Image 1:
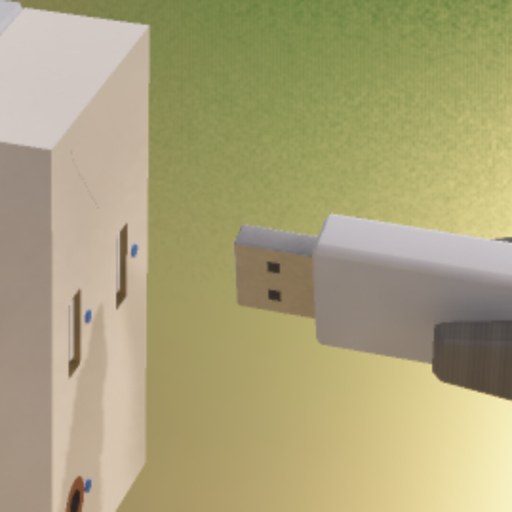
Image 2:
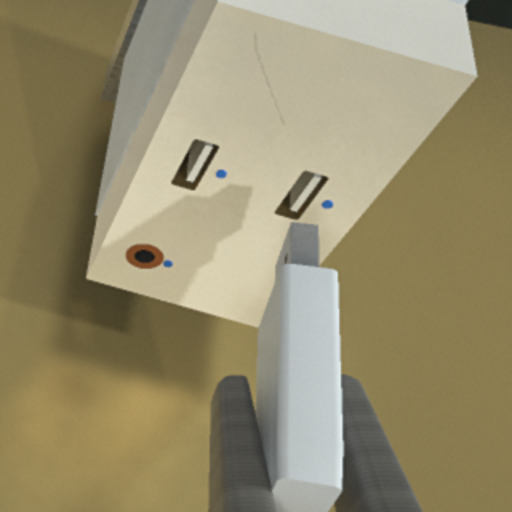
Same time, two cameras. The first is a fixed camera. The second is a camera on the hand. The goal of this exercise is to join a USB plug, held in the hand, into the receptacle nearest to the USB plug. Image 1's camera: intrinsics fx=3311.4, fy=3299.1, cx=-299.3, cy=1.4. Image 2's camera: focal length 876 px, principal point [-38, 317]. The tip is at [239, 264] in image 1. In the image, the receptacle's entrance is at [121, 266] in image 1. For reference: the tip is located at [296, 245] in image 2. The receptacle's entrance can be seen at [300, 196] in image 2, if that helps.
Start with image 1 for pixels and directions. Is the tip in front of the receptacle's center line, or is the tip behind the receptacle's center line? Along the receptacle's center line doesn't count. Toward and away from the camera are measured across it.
In front
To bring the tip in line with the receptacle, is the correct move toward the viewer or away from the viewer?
Away
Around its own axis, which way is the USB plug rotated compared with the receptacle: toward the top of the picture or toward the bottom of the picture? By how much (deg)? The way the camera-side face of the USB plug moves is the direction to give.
Down, 13°
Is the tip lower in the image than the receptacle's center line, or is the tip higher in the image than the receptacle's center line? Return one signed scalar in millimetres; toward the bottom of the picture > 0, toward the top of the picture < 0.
-3
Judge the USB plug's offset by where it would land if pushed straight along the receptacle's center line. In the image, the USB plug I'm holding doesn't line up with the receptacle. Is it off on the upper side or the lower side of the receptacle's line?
upper
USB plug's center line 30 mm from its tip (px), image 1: [448, 300]
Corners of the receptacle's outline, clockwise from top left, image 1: [127, 221], [126, 295], [115, 311], [116, 236]
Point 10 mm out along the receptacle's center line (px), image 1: [187, 277]
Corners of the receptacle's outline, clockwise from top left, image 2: [303, 169], [330, 177], [297, 220], [273, 213]
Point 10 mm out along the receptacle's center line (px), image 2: [300, 234]
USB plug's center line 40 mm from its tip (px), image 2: [295, 449]
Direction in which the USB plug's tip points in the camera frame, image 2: [0.22, -0.79, 0.57]
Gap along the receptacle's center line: 19 mm
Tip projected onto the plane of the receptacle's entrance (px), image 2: [296, 170]
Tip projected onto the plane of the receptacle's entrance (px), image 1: [113, 243]
